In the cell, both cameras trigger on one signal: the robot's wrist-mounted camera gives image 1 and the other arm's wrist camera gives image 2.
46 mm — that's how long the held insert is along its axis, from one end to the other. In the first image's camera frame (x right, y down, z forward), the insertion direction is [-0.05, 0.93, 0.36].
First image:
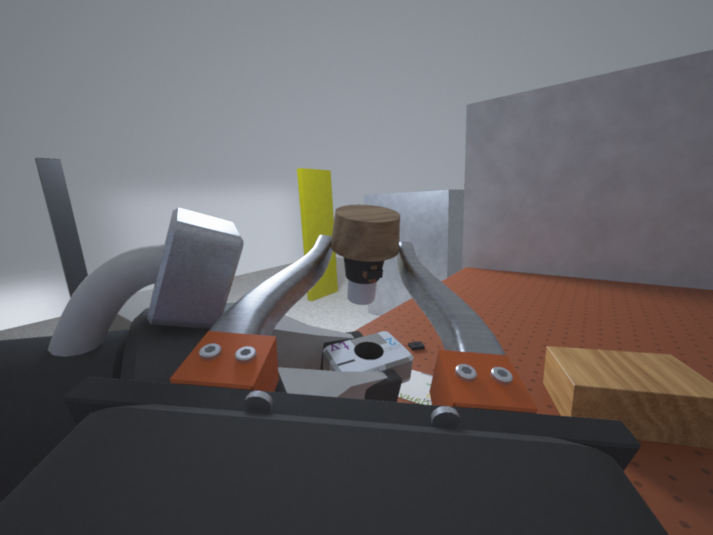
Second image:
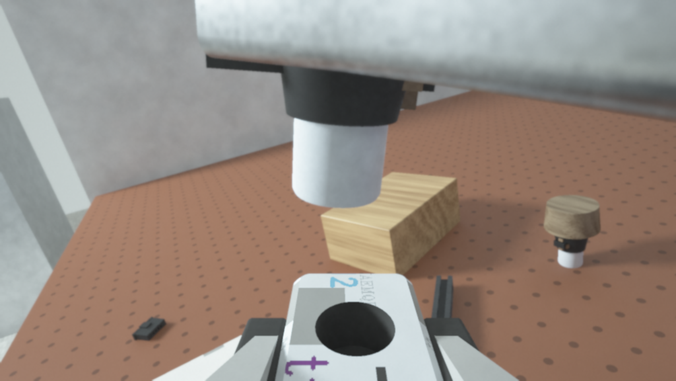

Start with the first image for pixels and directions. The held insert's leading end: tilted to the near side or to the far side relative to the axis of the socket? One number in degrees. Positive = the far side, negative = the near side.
4
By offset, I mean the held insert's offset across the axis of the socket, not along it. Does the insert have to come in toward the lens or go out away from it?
in
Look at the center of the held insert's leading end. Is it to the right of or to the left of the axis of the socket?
Left
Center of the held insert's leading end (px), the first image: (361, 297)
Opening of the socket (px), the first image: (368, 350)
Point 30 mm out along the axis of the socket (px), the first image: (372, 303)
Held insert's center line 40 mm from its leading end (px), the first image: (366, 224)
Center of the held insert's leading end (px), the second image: (336, 191)
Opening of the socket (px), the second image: (355, 326)
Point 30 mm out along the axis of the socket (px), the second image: (357, 193)
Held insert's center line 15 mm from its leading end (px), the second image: (342, 101)
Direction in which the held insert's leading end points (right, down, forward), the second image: [-0.07, 0.93, 0.36]
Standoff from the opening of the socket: 32.2 mm
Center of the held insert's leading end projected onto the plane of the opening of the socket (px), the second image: (336, 343)
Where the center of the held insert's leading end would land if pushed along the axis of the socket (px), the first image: (358, 348)
